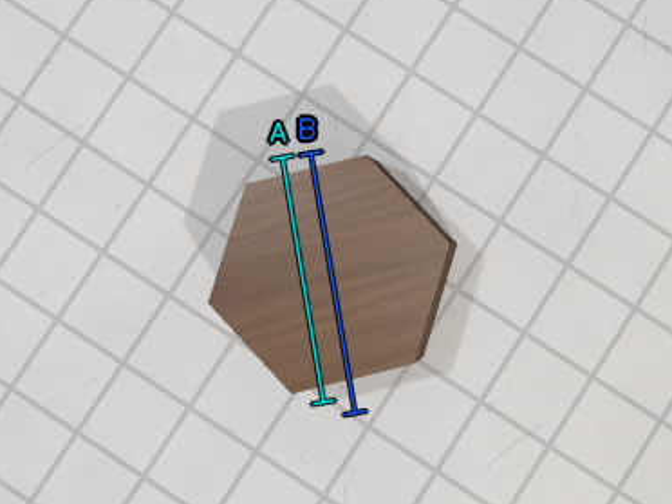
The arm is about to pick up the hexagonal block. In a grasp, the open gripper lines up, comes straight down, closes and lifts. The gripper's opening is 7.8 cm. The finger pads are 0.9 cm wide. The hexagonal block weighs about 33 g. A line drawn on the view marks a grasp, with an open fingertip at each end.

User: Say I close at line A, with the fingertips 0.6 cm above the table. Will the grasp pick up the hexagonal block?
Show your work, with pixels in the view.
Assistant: Open fingertips: (282, 157) and (323, 402)
Way in: clear.
The fingers overlap it by 0.9 cm from their tips.
Width at the pads: 6.4 cm
Once gripped, the pads press on it head-on.
Weight: about 33 g
Center of mass: (337, 272), 1.2 cm horizontally from the middle of where it's gripped
The pads can hold that.
Answer: Yes
